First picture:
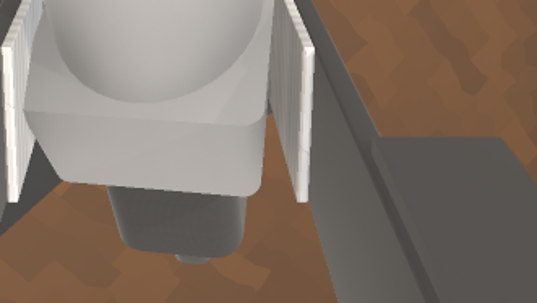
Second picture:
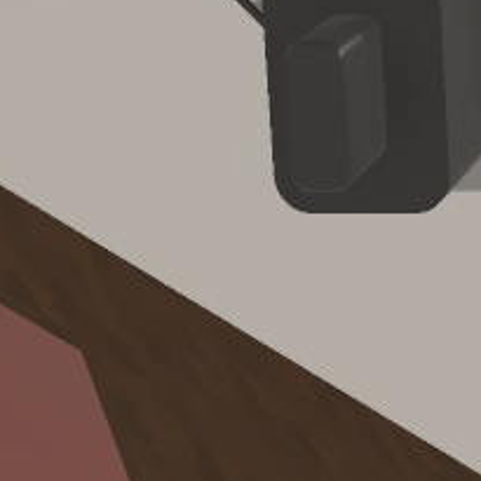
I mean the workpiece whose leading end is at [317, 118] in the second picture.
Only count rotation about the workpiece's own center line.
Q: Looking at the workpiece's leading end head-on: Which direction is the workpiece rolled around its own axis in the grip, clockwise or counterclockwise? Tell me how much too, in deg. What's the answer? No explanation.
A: 9.4° counterclockwise

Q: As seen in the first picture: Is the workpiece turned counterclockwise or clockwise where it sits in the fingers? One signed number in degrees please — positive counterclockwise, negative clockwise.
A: -9.4

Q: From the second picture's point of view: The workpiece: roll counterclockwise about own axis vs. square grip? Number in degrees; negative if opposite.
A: +9.4
